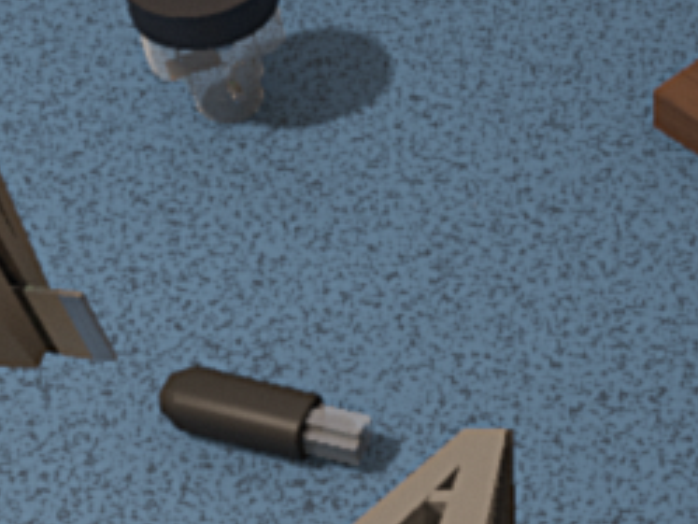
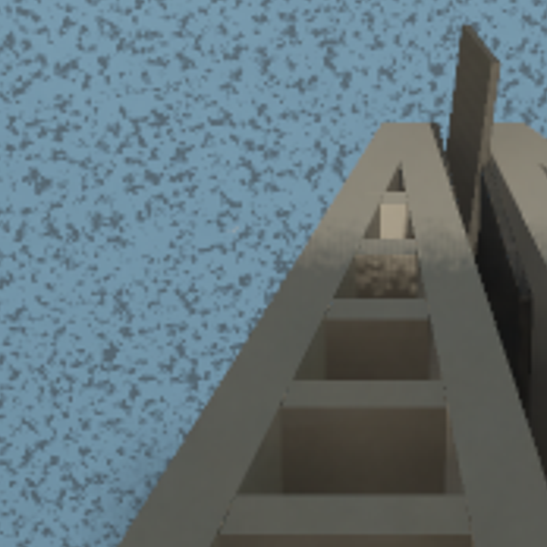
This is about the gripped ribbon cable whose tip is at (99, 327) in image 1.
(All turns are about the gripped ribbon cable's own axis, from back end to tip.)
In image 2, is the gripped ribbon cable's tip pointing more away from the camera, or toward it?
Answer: away

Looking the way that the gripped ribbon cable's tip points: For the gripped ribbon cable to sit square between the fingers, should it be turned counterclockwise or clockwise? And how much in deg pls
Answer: clockwise, 4°
